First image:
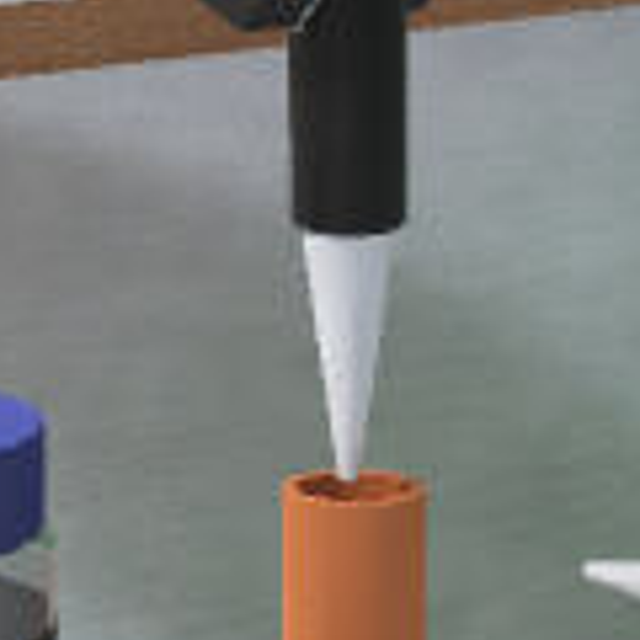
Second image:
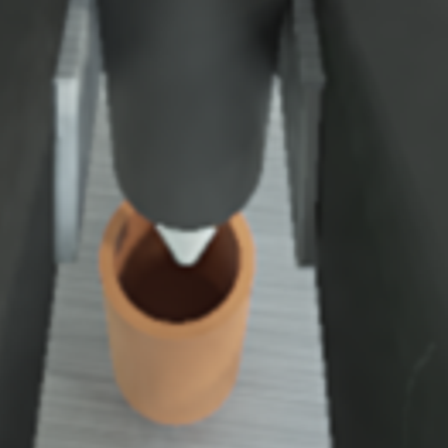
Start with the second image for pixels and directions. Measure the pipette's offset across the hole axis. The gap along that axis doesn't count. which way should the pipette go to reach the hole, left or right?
left

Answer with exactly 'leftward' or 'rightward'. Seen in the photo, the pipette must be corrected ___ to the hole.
leftward
